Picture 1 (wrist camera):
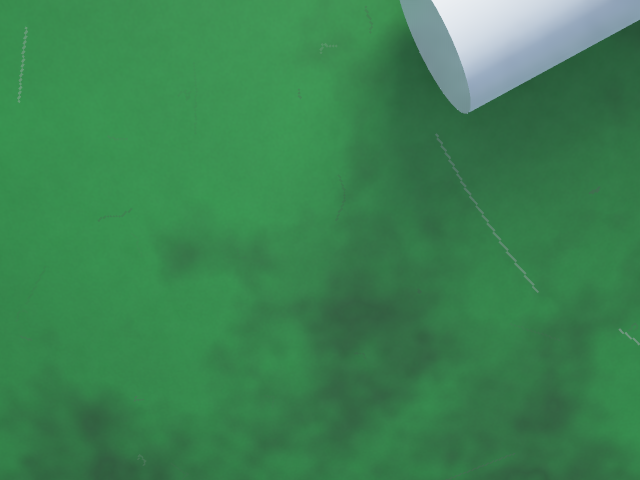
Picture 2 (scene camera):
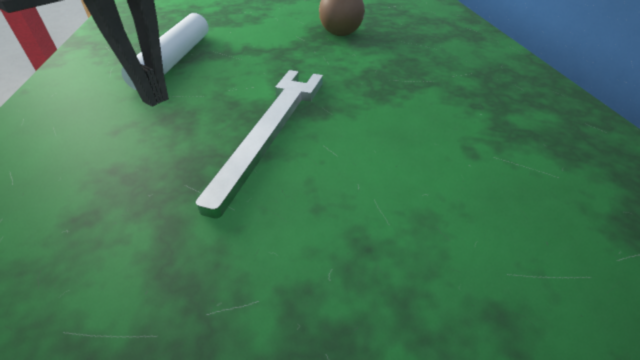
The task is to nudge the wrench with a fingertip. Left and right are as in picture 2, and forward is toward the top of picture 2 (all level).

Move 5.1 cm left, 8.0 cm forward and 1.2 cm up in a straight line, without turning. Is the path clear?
Yes
